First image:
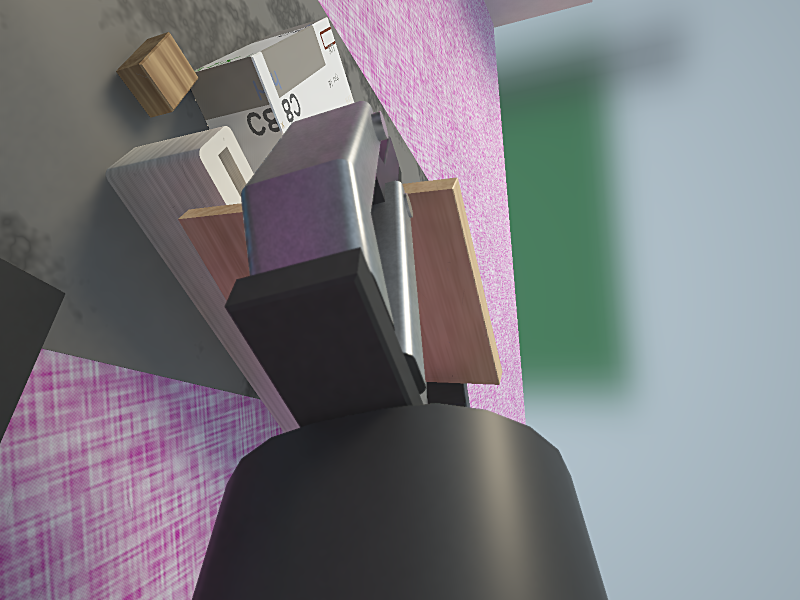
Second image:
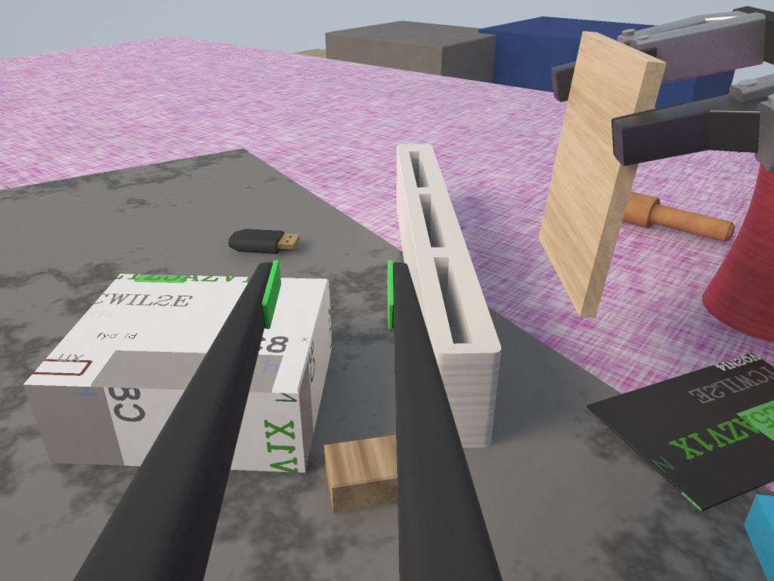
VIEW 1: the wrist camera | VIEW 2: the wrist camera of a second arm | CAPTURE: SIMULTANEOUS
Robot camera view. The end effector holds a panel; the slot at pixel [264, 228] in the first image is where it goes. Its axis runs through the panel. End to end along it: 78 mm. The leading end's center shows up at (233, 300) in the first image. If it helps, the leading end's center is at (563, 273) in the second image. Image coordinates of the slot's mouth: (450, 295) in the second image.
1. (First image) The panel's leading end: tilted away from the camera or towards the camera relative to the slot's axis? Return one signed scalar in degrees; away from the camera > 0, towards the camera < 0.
4

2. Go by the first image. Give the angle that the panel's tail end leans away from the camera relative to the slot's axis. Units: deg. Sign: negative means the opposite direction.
-4
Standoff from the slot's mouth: 7.9 mm
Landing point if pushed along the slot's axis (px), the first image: (212, 302)

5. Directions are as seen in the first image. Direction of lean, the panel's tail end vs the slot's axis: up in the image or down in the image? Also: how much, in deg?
Down, 3 deg

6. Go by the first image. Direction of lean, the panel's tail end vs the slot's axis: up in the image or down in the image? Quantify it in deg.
Down, 3 deg
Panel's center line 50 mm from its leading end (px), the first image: (379, 296)
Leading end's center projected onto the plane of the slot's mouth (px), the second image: (560, 292)
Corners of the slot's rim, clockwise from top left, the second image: (433, 257), (449, 257), (473, 343), (453, 343)
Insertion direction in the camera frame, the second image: [0.00, 0.87, 0.49]
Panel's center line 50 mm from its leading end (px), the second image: (596, 136)
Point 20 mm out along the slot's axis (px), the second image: (453, 245)
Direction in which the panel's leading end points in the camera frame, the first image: [-0.92, 0.02, 0.40]

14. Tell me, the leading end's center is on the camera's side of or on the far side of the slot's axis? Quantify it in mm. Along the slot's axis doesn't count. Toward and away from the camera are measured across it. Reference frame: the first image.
Camera's side, 33.7 mm

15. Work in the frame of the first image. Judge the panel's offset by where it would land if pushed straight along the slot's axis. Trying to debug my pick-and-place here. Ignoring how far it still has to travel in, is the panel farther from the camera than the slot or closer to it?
Closer

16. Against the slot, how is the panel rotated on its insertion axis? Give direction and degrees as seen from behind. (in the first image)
Clockwise 2°

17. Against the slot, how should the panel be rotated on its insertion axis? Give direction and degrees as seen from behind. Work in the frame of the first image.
Anticlockwise 2°

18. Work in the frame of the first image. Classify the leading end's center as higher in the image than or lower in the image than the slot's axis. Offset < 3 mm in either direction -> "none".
Lower

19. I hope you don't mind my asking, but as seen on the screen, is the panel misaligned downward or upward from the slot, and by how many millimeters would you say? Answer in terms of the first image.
Downward, 22.3 mm
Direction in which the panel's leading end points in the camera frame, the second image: [-0.08, 0.87, 0.48]
